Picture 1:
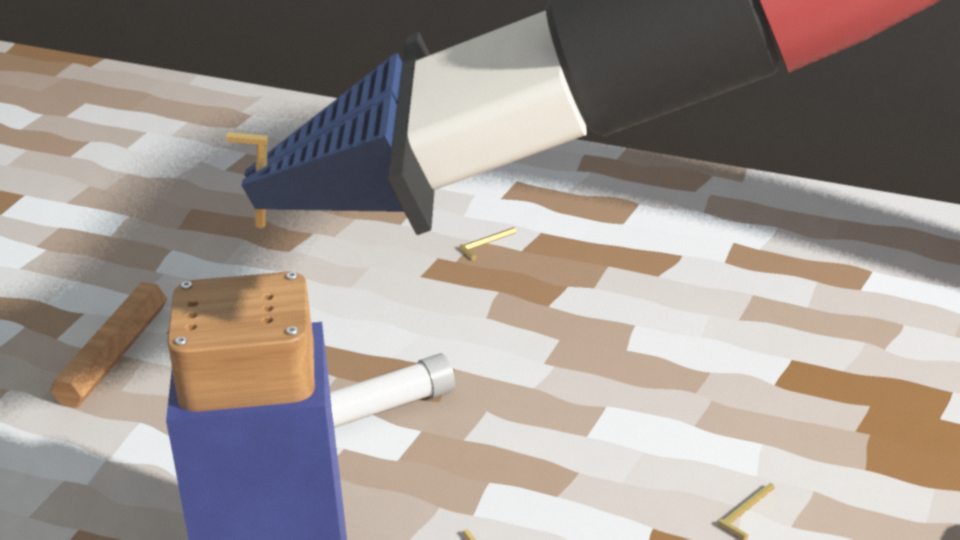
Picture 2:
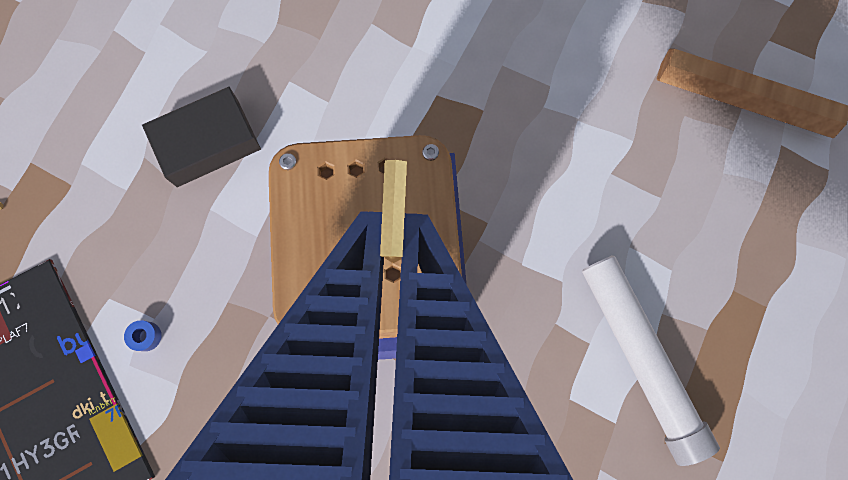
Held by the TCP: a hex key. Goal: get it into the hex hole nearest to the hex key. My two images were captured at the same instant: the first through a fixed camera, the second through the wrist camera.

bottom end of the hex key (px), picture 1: x=260, y=226
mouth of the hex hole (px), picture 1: x=267, y=296
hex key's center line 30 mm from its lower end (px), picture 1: x=261, y=155
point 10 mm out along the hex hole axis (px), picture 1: x=264, y=275
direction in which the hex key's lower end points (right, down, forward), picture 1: [-0.09, 0.85, 0.52]
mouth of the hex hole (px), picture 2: x=393, y=273
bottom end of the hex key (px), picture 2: x=393, y=254
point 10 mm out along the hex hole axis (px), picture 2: x=392, y=267
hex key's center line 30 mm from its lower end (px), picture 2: x=392, y=246
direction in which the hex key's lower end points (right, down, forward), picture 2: [-0.04, 0.06, 1.00]
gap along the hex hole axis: 31.8 mm
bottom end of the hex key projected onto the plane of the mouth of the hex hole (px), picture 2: x=396, y=275
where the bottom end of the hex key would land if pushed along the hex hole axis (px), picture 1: x=269, y=295
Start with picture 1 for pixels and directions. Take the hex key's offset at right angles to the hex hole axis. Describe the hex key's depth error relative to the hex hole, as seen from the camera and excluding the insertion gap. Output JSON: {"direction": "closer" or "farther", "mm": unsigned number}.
{"direction": "farther", "mm": 0.7}
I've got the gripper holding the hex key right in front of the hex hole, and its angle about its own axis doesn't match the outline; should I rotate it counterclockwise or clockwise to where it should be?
Rotate it 7° counterclockwise.
